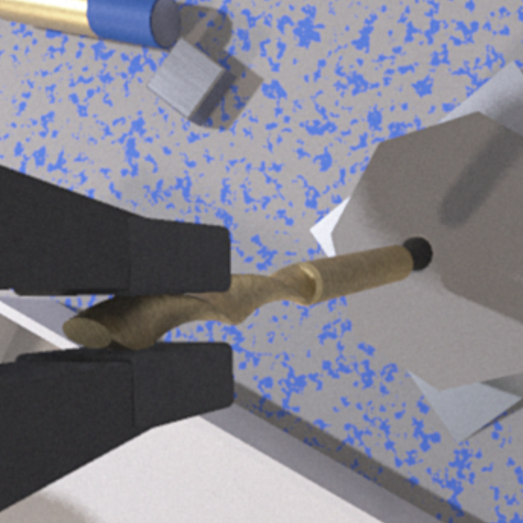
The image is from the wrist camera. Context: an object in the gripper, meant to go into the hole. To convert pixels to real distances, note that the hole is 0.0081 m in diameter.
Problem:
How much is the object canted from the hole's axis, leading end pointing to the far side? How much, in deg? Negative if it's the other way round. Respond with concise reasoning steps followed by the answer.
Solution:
If it were straight, the object would be seen about 21° from end-on
It's seen about 27° from end-on
Its back end leans 27 - 21 = 6° to the far side, so its leading end points to the near side
So: -6
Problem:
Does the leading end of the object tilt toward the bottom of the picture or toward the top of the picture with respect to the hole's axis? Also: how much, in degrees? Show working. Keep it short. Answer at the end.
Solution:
Leading end at (398, 262)
50 mm back along its center line: (258, 294)
If it were straight, that would be at (284, 257)
The difference has a component of 39.0 px toward the bottom of the picture
At about 6.27 px/mm, that's 39.0 / 6.27 = 6.2 mm
Its back end leans asin(6.2 / 50) = 7° that way, so its leading end points toward the top of the picture
So: up, 7 degrees
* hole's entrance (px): (415, 253)
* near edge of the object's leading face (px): (411, 263)
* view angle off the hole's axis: 20 degrees
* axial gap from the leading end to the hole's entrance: 9.4 mm
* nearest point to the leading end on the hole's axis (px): (400, 252)
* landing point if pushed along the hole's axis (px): (412, 263)
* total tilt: 9 degrees
